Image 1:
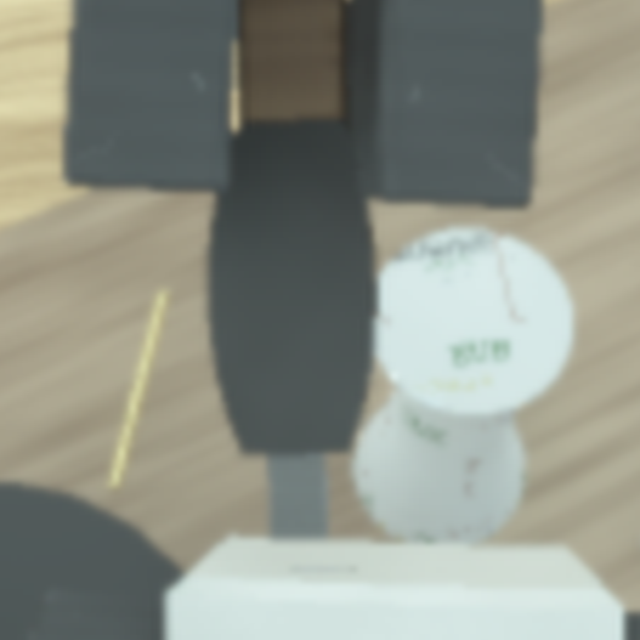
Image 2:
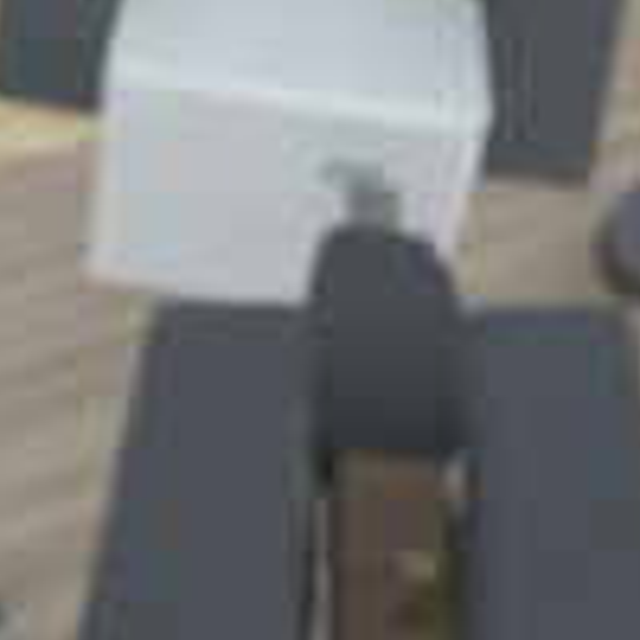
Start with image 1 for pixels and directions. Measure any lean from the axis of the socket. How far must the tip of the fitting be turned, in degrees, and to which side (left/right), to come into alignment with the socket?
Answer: 2.9 degrees, left
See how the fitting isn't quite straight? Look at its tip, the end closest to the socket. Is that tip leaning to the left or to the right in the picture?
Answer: Right
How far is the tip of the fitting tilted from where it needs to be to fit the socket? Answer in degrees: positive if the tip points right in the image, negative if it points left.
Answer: +2.9°
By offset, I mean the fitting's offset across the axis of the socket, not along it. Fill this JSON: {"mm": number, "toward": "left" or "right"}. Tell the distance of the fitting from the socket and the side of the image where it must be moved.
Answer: {"mm": 1.5, "toward": "right"}
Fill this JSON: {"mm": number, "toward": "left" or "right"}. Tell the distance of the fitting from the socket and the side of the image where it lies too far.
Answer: {"mm": 1.5, "toward": "left"}
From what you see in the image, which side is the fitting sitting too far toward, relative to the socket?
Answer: The left
